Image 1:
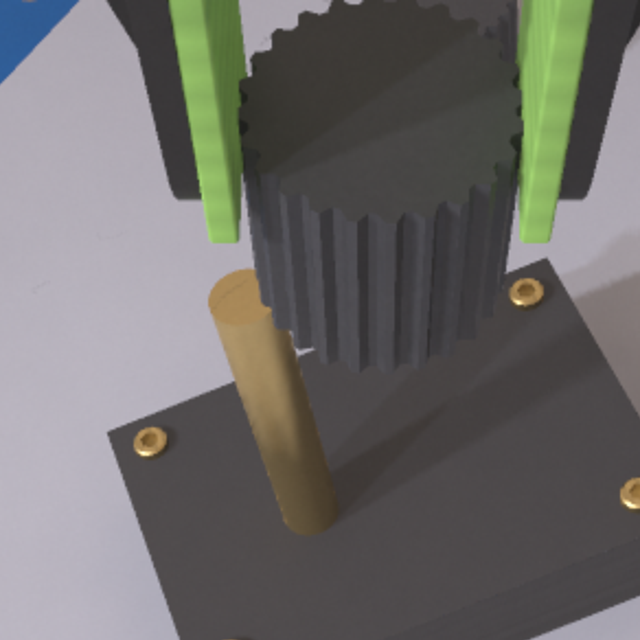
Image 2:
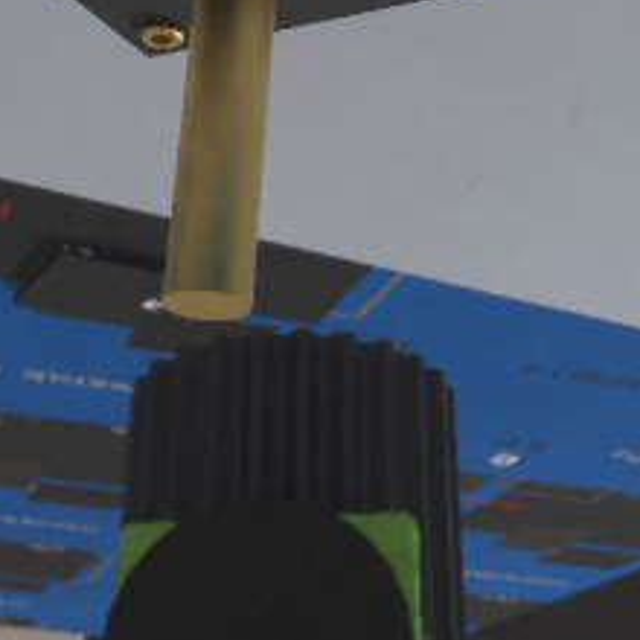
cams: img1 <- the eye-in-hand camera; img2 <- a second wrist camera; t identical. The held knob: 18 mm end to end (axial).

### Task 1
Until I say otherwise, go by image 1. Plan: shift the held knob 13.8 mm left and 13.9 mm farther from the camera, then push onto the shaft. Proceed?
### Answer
Not yet. Swing the held knob's tail end 7° left and 6° farther from the camera, pivoting on its leading end. Then make that move, and slide it straight on.
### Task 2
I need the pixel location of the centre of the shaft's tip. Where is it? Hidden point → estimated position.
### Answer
[243, 296]
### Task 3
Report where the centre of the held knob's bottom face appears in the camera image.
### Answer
[380, 268]
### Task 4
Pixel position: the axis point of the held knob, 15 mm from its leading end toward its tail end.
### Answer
[381, 139]
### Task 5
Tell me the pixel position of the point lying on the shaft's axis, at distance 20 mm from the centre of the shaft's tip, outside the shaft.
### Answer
[193, 138]
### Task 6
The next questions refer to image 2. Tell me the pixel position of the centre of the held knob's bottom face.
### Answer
[293, 401]
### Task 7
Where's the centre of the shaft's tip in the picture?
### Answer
[206, 305]
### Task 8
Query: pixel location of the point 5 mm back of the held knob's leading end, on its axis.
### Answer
[292, 469]
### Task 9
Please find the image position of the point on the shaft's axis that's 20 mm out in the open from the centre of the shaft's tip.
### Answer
[183, 550]
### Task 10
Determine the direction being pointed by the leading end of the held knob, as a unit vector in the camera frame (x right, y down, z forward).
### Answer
[0.01, -0.79, 0.62]
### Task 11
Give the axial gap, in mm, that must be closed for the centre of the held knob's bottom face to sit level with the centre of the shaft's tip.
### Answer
12.7 mm
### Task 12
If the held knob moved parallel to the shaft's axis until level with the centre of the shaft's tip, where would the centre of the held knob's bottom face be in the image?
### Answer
[303, 233]
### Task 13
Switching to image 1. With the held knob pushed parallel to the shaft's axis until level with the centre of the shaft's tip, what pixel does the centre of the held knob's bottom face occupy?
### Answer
[396, 362]
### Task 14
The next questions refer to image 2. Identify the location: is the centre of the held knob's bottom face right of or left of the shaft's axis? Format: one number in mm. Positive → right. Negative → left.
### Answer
7.3
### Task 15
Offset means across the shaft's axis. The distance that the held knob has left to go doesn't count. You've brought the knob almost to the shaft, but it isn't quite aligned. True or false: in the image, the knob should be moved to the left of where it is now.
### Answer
True
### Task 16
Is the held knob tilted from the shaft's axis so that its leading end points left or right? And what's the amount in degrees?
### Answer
Left, 2°
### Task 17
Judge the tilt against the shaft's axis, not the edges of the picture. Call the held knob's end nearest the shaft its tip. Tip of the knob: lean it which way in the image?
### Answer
Right
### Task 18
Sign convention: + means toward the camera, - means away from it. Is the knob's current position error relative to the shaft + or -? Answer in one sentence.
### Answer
The error is +.
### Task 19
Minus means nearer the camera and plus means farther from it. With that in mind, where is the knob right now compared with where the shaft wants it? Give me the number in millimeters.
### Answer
-18.2 mm
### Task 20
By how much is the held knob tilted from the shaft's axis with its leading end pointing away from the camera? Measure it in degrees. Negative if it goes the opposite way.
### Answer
8
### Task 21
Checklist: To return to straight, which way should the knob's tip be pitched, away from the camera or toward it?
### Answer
The tip should be pitched 8° toward the camera.
